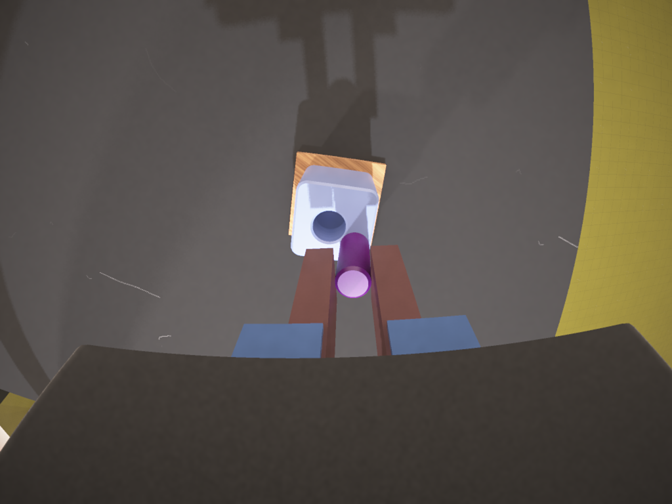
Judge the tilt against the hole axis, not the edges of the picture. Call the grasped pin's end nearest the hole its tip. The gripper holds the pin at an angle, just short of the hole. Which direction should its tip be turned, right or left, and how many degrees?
Left, 2.4 degrees

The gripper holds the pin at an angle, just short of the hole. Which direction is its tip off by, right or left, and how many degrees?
Right, 2.4 degrees

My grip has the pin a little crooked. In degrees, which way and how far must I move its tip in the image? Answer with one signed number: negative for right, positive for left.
2.4°

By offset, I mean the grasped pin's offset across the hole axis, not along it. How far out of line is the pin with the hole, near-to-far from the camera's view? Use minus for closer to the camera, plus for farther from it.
+8.6 mm

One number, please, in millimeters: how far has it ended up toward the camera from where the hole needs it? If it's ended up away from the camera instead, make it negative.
-8.6 mm

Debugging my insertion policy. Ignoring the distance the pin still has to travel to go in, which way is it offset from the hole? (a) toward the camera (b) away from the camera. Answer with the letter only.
b

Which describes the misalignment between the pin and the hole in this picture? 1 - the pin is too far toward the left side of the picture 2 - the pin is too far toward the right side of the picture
2

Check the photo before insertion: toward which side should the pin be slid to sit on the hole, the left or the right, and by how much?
The left, 12.0 mm
